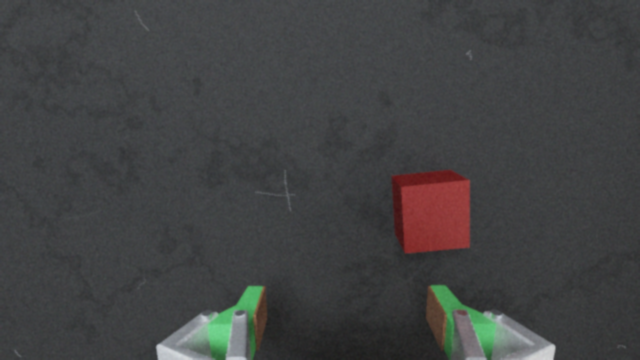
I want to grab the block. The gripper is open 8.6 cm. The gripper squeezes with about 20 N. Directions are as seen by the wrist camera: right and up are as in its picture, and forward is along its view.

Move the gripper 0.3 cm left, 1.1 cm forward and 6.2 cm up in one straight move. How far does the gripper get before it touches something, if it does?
About 4.3 cm

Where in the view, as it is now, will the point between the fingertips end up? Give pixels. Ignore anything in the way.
(339, 185)

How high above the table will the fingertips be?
1.9 cm
